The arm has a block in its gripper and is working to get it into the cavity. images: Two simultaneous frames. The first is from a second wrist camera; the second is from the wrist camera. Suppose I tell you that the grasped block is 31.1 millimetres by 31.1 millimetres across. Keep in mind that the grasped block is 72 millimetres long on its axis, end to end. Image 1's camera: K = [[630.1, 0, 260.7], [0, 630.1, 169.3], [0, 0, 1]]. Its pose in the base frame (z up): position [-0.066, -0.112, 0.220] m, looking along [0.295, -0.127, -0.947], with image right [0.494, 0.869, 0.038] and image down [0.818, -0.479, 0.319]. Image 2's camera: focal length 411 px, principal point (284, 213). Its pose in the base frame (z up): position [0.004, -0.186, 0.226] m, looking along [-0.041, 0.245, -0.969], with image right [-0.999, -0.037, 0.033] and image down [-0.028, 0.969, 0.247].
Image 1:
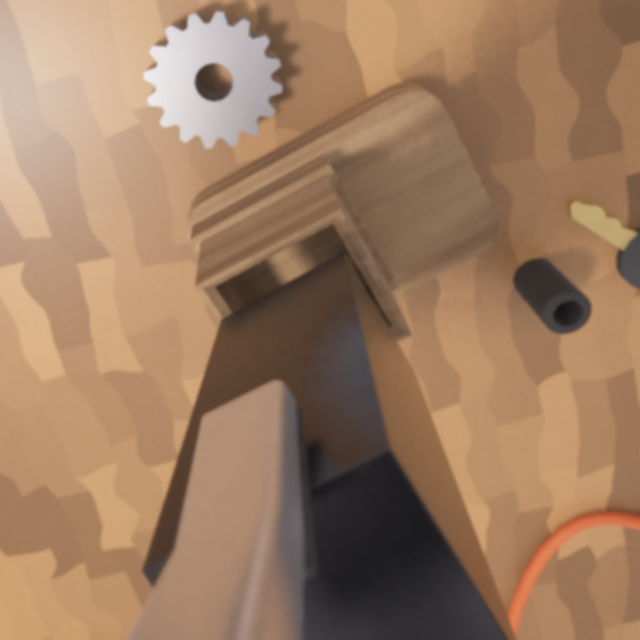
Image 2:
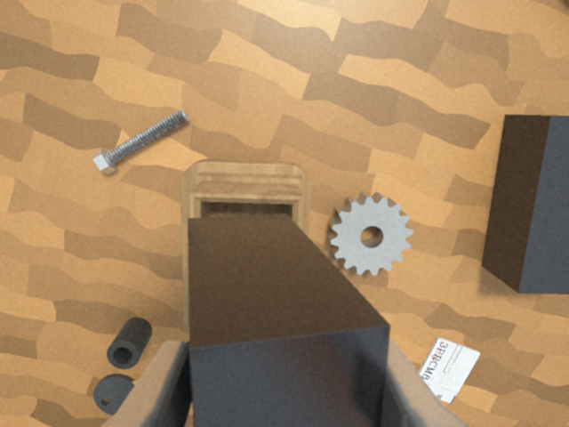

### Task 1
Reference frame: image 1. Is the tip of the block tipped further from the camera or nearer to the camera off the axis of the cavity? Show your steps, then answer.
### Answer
If it were straight, the block would be seen about 35° from end-on
It's seen about 24° from end-on
Its tail end leans 35 - 24 = 11° nearer to the camera, so its tip points further from the camera
=> Further
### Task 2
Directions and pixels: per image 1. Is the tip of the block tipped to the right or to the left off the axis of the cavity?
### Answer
Right
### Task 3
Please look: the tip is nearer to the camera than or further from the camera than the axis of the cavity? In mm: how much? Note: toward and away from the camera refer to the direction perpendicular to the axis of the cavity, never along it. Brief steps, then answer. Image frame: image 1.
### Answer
Image 1: tip at (317, 344), cavity at (305, 311)
Image 2: tip at (239, 262), cavity at (245, 248)
Let g be the gap along the axis, d the offset away from image 1's camera, and s the offset to the right in image 1
s ≈ 1.0 mm
In image 1 it looks 7.4 mm out along the axis: 0.53 g + 0.85 d - 0.01 s = 7.4
In image 2 it looks -1.4 mm across the axis (right is positive): -0.99 d - 0.17 s = -1.4
Solving: g = 12.0 mm, d = 1.2 mm
=> 1.2 mm further
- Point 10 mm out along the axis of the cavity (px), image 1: (310, 334)
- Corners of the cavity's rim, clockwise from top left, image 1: (214, 290), (334, 227), (394, 331), (280, 388)
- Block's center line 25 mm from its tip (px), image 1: (320, 402)
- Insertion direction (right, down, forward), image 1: [-0.04, -0.32, 0.95]
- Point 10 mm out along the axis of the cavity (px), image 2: (244, 258)
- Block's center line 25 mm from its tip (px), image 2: (250, 295)
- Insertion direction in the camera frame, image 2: [-0.03, -0.25, 0.97]
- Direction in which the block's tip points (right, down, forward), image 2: [-0.23, -0.25, 0.94]
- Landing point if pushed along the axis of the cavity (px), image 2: (241, 249)
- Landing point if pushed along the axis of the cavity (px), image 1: (310, 314)
